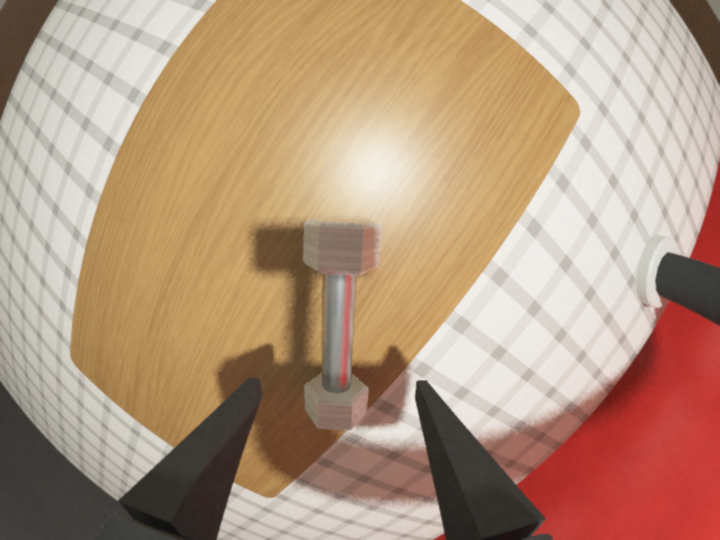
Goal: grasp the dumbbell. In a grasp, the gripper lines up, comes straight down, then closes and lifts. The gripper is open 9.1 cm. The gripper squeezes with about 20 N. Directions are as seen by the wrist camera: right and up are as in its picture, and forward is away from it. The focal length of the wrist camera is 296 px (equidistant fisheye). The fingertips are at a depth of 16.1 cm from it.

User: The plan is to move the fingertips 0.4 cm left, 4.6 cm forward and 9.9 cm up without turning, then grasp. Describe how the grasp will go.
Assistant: It swings in the fingers, since they grip too far from its center of mass.

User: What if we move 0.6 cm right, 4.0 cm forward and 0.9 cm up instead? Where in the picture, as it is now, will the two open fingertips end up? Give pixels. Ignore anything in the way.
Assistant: (285, 354) and (414, 354)

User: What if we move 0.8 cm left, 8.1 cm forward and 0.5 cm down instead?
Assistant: (282, 356) and (389, 357)
